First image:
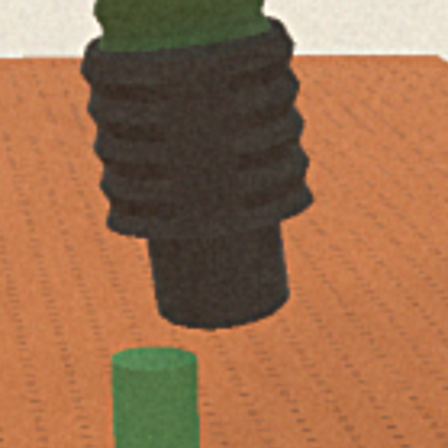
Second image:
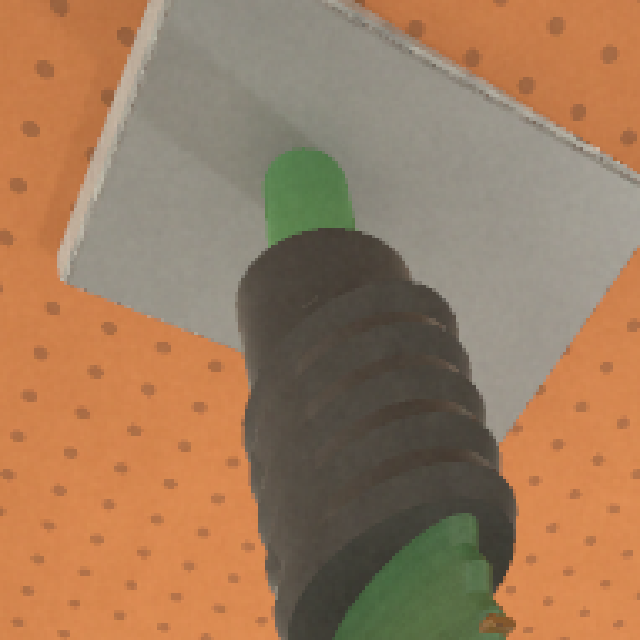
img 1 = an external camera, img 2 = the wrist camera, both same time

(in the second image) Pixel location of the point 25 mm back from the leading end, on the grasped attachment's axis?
(358, 432)
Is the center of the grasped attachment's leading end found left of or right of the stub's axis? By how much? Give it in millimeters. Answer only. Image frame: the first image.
13.3 mm right
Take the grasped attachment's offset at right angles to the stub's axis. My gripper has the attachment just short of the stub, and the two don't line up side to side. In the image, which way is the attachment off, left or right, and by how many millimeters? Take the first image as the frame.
Right, 13.3 mm
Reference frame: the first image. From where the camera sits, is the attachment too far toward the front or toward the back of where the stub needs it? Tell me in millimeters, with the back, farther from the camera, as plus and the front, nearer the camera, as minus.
+7.9 mm
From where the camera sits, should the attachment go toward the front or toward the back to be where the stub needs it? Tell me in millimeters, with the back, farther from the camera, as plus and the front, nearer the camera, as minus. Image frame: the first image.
-7.9 mm
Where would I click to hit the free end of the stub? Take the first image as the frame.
(154, 357)
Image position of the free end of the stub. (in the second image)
(329, 363)
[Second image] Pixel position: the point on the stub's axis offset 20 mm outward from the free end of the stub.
(340, 441)
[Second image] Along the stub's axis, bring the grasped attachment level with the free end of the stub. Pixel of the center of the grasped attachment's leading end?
(321, 272)
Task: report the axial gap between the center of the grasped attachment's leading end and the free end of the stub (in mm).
8.6
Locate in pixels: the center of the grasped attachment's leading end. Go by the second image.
(326, 303)
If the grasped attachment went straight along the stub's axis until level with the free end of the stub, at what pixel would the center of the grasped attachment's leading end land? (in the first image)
(224, 345)
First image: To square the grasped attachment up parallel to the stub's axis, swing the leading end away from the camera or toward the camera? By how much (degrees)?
9° toward
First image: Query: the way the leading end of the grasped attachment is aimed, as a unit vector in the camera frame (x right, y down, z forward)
[0.07, 0.82, 0.56]
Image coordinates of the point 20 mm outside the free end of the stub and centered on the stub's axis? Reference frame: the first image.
(150, 252)
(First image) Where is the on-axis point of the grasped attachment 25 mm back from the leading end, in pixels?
(205, 176)
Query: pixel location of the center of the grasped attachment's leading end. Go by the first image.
(223, 301)
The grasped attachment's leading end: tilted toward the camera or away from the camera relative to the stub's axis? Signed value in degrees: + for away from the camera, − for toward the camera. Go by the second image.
-11
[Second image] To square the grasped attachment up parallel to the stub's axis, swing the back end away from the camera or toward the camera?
toward
